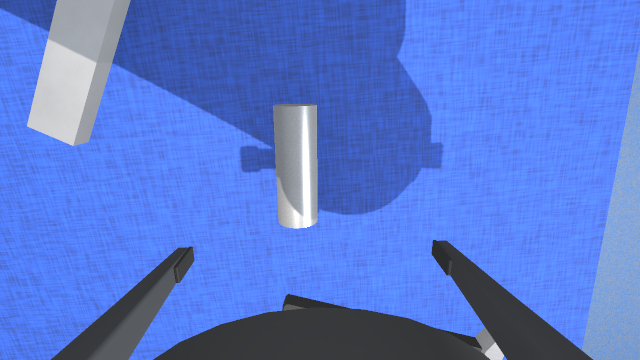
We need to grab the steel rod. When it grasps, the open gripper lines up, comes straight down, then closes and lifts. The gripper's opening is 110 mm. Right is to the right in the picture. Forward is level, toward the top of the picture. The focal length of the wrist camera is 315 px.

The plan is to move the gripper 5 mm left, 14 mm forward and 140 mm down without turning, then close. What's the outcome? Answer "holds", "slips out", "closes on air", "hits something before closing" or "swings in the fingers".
holds

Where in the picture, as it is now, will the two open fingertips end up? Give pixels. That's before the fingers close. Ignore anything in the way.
(243, 157) and (369, 155)

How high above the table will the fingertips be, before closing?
17 mm

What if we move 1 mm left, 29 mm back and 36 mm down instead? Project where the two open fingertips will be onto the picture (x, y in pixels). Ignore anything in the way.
(219, 266) and (403, 261)

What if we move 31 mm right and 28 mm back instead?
(264, 303) and (488, 296)

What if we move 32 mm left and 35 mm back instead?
(134, 317) and (360, 310)

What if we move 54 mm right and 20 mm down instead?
(312, 232) and (519, 227)
